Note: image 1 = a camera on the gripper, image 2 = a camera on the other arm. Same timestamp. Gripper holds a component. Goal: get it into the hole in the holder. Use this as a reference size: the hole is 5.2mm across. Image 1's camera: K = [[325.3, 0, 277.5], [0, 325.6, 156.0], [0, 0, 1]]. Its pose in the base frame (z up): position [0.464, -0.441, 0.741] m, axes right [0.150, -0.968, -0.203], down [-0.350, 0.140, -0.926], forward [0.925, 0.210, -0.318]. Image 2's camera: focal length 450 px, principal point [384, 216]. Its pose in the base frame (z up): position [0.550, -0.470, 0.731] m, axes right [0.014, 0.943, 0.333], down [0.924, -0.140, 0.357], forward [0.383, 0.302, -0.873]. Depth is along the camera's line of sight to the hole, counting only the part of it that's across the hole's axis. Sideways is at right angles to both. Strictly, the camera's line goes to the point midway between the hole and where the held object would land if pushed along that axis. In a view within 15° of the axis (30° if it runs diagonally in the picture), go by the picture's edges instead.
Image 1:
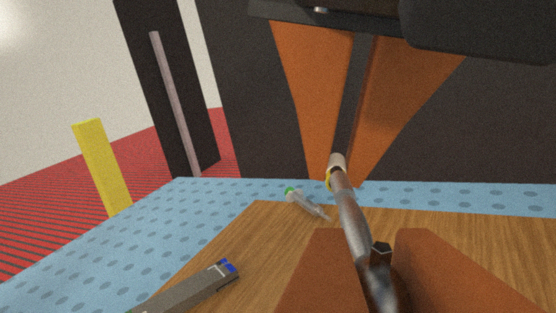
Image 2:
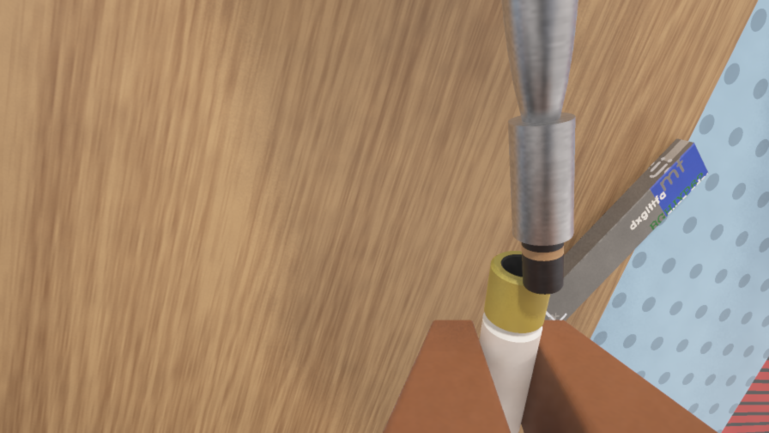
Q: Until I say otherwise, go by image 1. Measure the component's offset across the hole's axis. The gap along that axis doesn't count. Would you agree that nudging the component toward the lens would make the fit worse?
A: Yes
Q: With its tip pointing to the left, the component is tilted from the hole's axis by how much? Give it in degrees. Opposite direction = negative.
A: 8
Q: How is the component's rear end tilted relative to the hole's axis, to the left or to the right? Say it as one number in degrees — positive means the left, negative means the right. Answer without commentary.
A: -8
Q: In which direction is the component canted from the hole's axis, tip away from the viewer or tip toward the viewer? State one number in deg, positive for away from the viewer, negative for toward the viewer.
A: -7
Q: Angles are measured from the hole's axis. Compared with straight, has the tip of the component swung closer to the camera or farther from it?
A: closer
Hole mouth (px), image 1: [336, 183]
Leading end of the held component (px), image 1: [336, 171]
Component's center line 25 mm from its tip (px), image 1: [347, 205]
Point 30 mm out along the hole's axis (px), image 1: [336, 218]
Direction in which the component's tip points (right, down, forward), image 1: [0.02, -0.38, 0.93]
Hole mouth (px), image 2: [522, 265]
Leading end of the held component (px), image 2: [542, 284]
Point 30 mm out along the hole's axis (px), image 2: [567, 21]
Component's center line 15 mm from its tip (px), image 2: [541, 167]
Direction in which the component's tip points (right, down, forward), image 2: [0.14, 0.92, 0.37]
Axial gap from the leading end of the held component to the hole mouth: 1 mm
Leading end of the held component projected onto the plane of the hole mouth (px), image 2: [542, 288]
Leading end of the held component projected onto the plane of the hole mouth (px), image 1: [336, 170]
